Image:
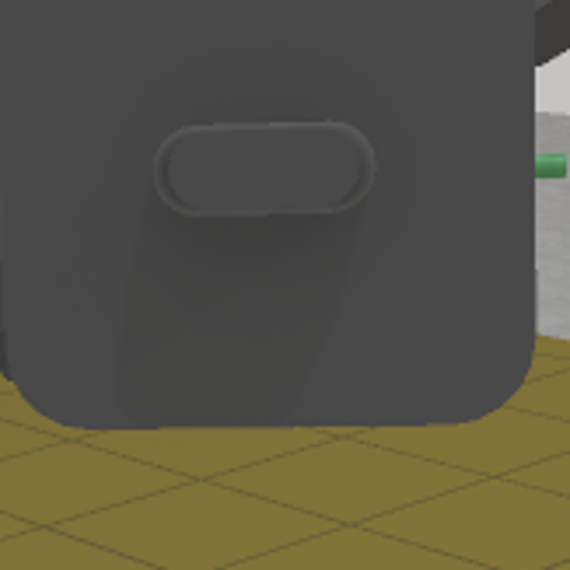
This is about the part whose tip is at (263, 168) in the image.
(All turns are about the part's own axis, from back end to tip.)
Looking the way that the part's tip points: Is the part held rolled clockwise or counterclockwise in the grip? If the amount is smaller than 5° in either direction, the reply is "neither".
Counterclockwise

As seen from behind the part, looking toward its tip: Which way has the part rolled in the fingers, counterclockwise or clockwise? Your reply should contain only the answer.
Counterclockwise

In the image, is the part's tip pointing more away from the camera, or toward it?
Toward

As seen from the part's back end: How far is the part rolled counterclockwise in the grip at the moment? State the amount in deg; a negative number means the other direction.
30
